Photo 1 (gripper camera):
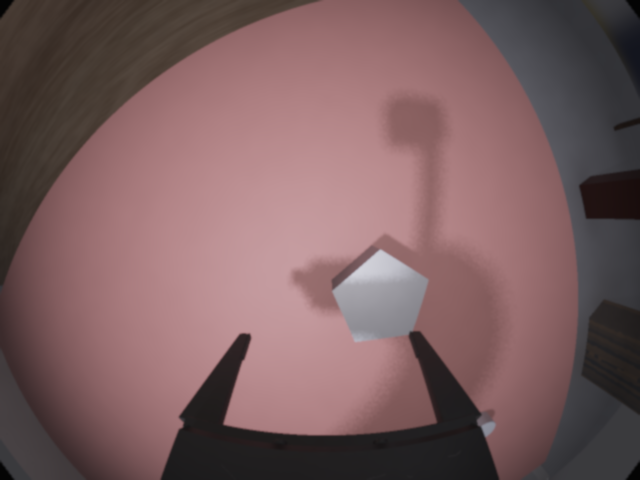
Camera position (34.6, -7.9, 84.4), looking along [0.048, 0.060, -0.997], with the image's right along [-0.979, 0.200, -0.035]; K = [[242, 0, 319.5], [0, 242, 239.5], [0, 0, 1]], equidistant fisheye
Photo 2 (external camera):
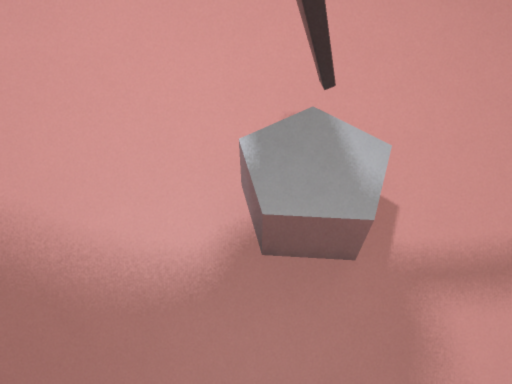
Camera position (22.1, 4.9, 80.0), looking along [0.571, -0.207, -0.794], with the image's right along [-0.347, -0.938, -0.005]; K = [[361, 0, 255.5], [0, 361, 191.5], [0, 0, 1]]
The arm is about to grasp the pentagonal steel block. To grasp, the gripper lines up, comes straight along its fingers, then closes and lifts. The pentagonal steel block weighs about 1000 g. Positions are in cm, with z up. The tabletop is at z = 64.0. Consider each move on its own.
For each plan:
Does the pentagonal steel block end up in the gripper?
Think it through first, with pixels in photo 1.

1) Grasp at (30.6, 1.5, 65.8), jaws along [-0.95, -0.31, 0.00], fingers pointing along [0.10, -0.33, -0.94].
Open fingertips: (349, 348) and (439, 298)
Their height above the table: 1.8 cm
Way in: clear.
The fingers overlap it by 1.9 cm from their tips.
They meet a corner or a slope.
That's too steep for friction to hold.
Answer: No

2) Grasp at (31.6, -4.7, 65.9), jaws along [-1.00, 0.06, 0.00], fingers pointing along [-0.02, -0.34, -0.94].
Open fingertips: (317, 265) and (426, 248)
Their height above the table: 1.9 cm
Way in: clear.
The fingers overlap it by 1.9 cm from their tips.
They meet a corner or a slope.
That's too steep for friction to hold.
Answer: No
